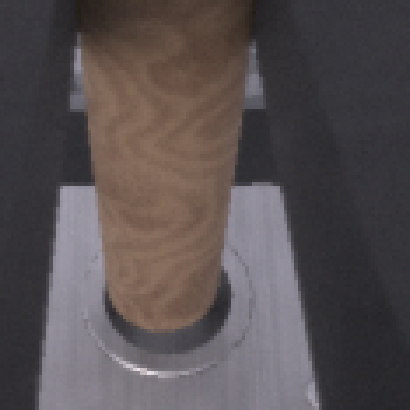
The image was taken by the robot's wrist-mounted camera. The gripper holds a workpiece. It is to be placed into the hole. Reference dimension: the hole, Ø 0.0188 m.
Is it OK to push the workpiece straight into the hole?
Yes. It's lined up and straight, so slide it straight in.

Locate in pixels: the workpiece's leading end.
(162, 280)

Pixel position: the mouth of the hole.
(167, 295)

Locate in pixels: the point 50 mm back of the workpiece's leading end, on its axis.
(164, 99)

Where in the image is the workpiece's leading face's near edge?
(160, 331)

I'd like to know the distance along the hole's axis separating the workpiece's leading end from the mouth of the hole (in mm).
6.3 mm

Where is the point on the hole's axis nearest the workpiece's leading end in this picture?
(168, 280)

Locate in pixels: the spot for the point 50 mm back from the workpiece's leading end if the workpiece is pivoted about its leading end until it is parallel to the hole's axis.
(167, 99)

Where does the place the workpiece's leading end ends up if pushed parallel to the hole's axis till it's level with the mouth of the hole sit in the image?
(161, 295)
